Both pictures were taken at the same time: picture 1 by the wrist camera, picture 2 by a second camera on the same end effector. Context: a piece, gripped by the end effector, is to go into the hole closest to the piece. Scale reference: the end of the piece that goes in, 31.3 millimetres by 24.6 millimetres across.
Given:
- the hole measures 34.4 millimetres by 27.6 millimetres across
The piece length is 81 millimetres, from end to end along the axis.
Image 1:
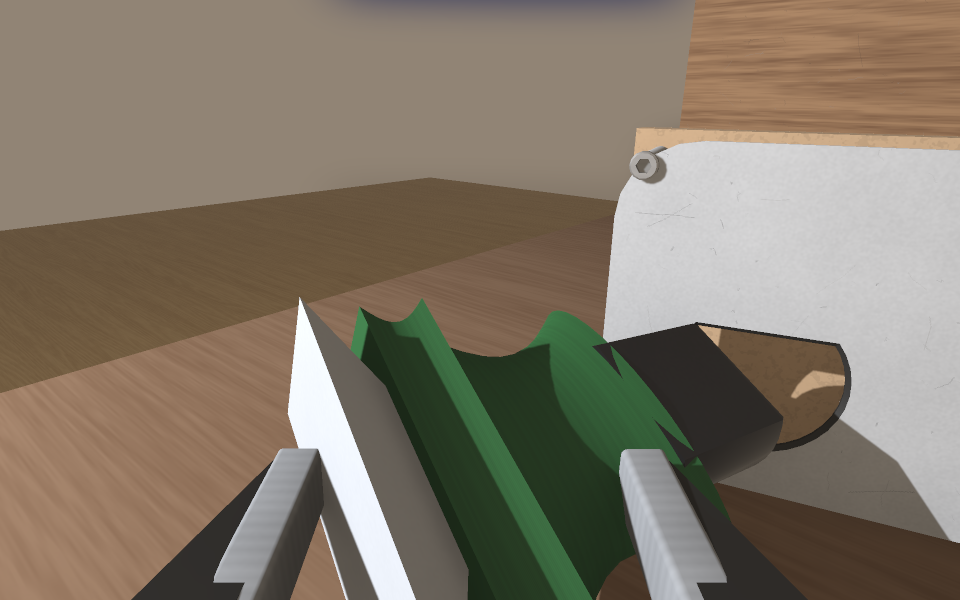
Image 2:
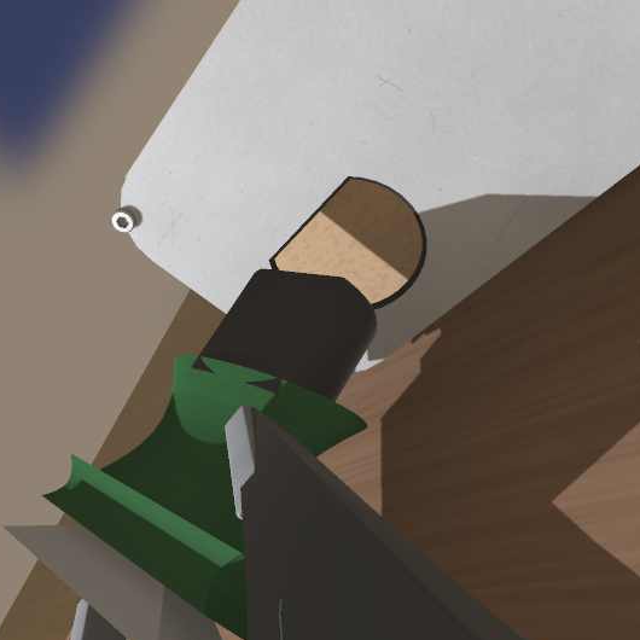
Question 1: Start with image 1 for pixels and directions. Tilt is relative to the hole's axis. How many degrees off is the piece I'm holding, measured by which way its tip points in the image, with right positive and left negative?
34°
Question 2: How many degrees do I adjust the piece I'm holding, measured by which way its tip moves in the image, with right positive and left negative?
-34°
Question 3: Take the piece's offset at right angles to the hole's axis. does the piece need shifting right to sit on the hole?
yes
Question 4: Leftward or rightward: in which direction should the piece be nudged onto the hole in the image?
Rightward
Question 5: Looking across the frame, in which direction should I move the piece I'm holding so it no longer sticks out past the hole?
To the right.
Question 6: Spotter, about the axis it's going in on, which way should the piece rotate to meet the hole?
Counterclockwise
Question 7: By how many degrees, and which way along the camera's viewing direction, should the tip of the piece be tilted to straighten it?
8° toward the camera
